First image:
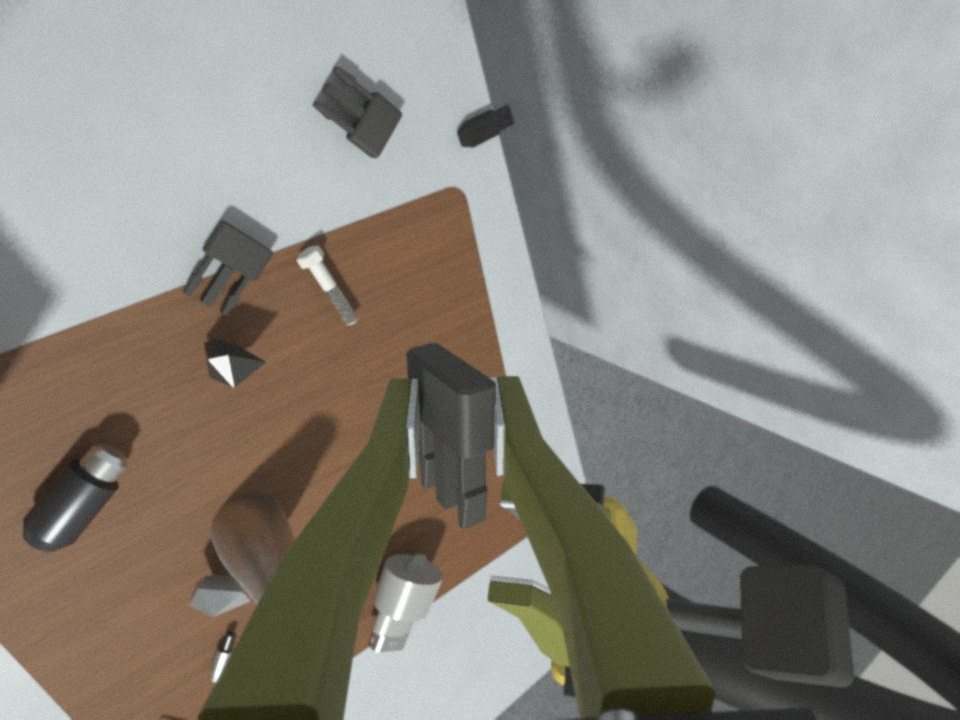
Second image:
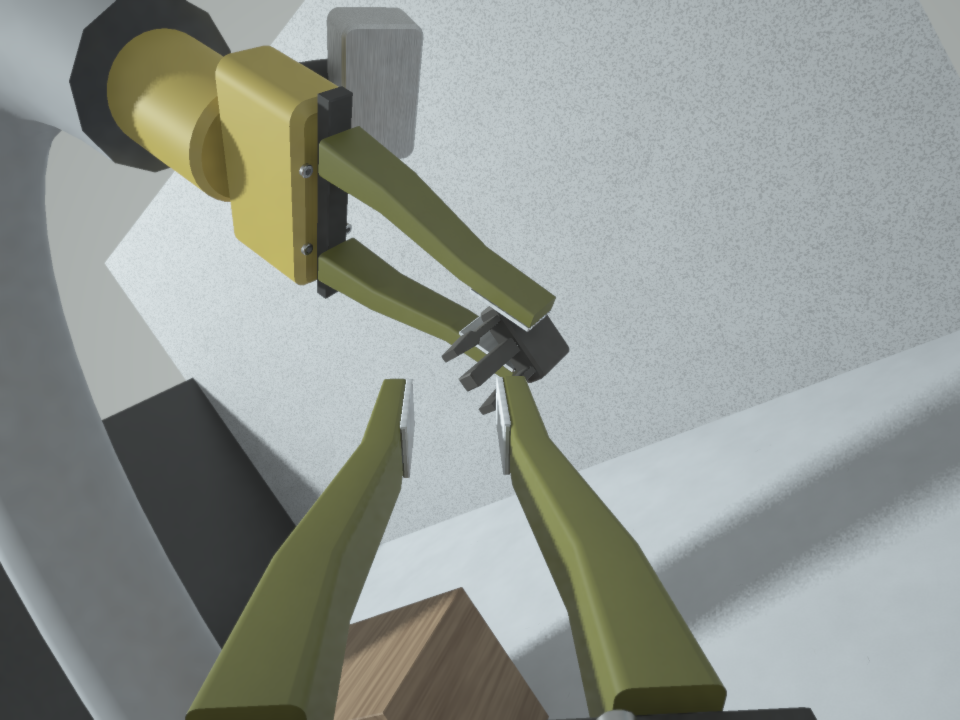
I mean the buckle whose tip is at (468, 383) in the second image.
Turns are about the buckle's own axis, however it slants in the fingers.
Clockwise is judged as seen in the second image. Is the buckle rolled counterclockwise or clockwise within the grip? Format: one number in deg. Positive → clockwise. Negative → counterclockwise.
+31

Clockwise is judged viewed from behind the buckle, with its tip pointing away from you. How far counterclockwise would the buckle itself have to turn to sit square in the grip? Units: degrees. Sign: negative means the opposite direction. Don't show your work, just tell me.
-31
